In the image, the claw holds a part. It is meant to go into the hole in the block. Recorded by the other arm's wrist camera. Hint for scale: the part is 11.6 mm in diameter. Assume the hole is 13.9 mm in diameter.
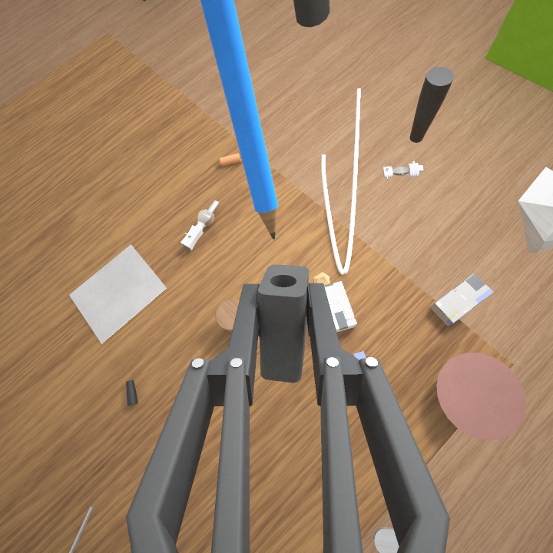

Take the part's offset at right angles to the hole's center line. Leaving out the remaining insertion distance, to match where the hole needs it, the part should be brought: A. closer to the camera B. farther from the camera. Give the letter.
A

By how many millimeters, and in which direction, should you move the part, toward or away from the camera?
8.1 mm toward the camera

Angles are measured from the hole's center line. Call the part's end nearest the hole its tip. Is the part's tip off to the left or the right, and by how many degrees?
The right, 12°

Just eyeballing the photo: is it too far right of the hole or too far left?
It's too far left.

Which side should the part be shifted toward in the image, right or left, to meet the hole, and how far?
Right, 5.0 mm

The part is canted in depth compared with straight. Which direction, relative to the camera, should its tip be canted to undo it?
Toward the camera

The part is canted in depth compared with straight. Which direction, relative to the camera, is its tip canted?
Away from the camera

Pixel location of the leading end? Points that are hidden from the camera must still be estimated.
(273, 238)

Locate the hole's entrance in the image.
(283, 280)

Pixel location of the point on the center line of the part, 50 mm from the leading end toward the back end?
(249, 136)

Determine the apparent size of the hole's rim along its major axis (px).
27 px

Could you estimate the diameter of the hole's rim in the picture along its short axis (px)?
12 px

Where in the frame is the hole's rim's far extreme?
(283, 274)

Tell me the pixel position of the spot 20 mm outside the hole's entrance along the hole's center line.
(283, 244)

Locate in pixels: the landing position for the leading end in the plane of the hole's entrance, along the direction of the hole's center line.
(274, 273)
